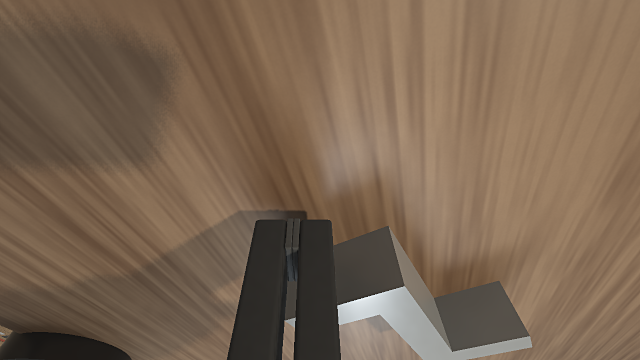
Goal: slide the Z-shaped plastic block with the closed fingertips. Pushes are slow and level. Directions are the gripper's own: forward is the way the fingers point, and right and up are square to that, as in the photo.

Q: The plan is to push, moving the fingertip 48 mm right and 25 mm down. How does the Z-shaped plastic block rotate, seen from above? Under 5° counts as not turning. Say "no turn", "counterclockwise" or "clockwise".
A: clockwise
